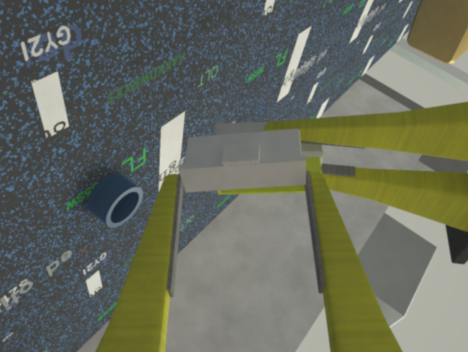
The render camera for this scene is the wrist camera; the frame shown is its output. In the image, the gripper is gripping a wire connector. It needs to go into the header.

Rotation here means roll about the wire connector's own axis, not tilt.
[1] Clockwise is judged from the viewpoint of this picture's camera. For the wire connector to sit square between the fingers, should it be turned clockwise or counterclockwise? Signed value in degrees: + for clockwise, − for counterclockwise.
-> 6.2
